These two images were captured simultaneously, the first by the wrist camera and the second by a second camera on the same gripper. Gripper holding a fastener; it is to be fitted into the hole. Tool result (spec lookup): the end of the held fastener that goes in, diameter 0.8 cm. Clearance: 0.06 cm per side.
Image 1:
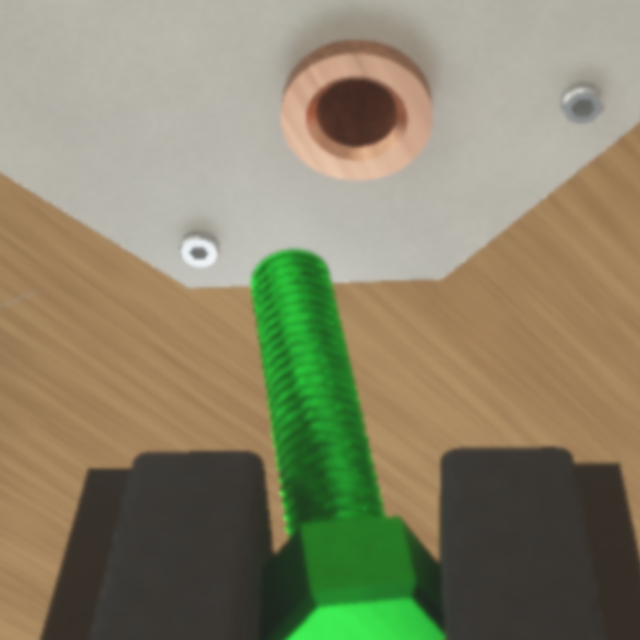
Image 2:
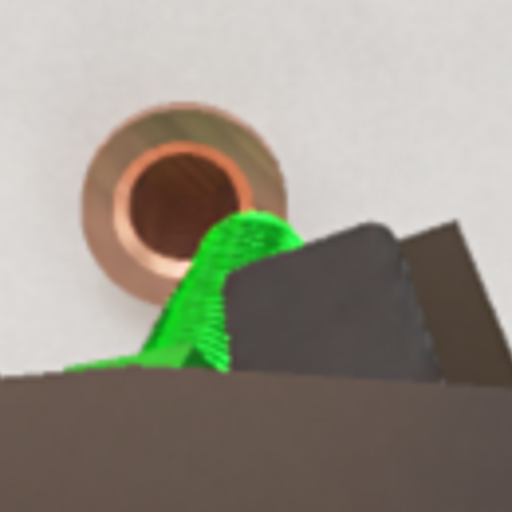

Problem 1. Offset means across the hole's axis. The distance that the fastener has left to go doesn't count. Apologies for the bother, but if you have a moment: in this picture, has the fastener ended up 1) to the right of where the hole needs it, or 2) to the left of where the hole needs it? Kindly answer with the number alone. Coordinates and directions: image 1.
2
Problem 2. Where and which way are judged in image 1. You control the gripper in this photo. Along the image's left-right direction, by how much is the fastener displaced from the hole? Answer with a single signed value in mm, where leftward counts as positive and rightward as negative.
+5.9 mm
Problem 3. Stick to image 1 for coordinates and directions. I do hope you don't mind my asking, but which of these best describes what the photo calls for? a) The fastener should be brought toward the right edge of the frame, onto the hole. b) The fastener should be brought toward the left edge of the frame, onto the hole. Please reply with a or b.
a
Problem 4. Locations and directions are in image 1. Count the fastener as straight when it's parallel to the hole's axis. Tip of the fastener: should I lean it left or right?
Right.
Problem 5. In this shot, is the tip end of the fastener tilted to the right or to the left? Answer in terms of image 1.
It's tilted to the left.
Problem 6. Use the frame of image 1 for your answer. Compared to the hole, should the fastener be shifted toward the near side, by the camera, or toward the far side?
Toward the near side, 0.9 mm.
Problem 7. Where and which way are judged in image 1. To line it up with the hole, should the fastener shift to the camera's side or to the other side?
the camera's side
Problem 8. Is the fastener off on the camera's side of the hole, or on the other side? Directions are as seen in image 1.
the other side
